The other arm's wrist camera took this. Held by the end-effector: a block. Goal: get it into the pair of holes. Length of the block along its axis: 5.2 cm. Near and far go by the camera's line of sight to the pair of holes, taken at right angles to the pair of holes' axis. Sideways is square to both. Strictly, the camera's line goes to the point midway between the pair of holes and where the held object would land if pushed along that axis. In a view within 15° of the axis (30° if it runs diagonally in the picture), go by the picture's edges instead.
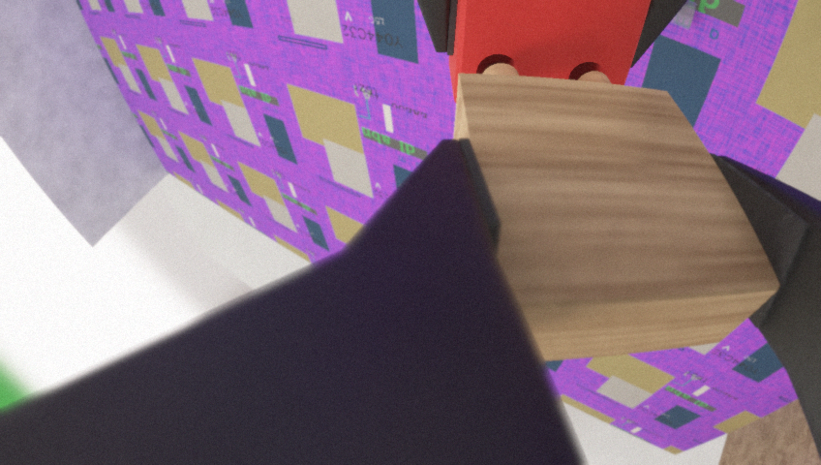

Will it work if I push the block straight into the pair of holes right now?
Yes. It's lined up and straight, so guide it straight in.
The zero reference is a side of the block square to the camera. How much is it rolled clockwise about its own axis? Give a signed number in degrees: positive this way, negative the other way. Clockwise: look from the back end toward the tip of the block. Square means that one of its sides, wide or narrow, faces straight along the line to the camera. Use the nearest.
32
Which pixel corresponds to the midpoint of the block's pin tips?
(547, 81)
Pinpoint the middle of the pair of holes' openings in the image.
(543, 75)
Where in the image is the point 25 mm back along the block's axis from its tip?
(584, 168)
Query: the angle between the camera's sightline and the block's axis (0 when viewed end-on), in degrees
35
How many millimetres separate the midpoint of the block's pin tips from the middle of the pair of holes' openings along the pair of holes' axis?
2.6 mm
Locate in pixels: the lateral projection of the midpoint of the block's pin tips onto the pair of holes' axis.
(546, 81)
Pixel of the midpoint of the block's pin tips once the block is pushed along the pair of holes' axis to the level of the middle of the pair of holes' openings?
(543, 74)
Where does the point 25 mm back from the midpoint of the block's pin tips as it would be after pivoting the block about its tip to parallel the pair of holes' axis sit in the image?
(584, 168)
